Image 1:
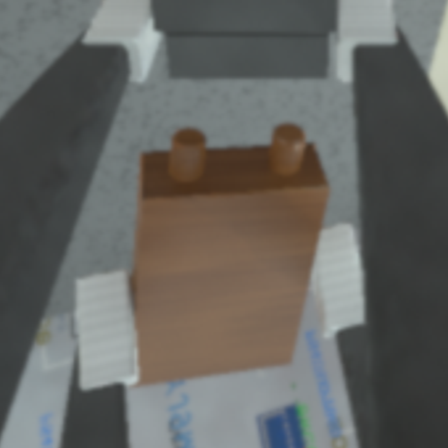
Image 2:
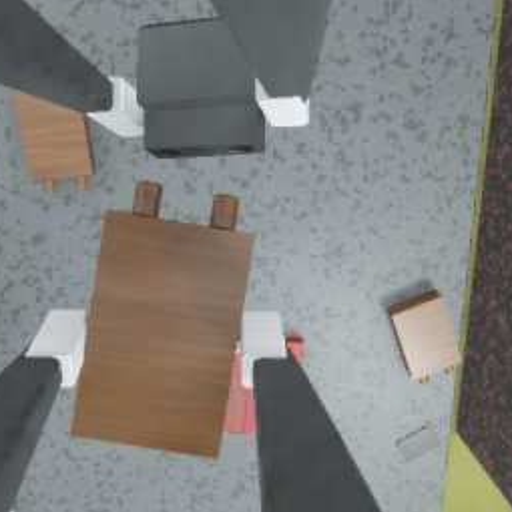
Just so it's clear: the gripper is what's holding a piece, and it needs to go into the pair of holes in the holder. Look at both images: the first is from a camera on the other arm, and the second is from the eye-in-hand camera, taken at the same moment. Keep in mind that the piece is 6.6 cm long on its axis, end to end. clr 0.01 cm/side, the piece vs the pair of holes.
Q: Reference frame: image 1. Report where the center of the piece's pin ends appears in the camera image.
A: (240, 134)
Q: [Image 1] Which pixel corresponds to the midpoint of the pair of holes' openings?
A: (251, 63)
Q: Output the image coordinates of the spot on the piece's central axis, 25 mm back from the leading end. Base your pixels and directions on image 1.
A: (227, 225)
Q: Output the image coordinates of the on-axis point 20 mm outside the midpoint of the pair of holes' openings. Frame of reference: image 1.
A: (255, 141)
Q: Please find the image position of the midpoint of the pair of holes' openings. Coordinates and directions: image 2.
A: (205, 151)
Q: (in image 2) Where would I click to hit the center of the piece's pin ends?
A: (188, 189)
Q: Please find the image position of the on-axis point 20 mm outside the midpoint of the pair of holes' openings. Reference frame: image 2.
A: (204, 225)
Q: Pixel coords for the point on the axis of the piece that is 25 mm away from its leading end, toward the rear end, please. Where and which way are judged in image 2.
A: (173, 285)
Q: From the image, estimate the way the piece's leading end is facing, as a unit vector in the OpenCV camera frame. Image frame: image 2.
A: [0.16, -0.99, -0.02]
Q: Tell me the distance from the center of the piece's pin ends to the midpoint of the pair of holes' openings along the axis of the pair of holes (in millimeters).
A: 12 mm
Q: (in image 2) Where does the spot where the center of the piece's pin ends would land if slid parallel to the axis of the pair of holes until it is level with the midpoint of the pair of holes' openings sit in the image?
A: (189, 144)
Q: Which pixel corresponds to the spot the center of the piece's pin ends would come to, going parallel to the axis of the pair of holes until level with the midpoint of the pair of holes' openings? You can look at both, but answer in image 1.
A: (237, 86)
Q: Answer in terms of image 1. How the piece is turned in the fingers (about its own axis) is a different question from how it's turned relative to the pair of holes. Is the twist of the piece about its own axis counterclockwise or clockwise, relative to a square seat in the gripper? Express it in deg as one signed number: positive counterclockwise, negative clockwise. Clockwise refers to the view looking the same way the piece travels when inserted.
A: 0.2
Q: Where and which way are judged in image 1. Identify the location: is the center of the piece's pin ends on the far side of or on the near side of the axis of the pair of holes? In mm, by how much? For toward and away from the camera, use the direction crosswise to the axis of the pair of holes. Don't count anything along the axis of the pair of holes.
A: Near side, 7 mm
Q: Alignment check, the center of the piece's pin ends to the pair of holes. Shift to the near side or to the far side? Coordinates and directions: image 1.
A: Far side
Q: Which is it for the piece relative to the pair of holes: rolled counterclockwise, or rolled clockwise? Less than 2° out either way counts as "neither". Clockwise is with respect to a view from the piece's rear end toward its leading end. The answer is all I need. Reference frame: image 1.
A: Clockwise
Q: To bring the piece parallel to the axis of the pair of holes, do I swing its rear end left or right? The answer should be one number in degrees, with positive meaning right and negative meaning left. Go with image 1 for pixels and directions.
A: 9.2
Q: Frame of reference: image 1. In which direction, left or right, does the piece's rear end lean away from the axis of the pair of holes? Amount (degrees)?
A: Left, 9.2°
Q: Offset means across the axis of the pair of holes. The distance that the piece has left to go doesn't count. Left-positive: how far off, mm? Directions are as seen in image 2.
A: 4 mm
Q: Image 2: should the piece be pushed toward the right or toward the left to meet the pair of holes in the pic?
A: toward the right
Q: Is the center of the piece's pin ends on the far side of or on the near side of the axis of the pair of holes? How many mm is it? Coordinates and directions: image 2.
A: Near side, 7 mm
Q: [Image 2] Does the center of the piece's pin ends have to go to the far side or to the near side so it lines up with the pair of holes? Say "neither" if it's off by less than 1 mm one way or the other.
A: Far side
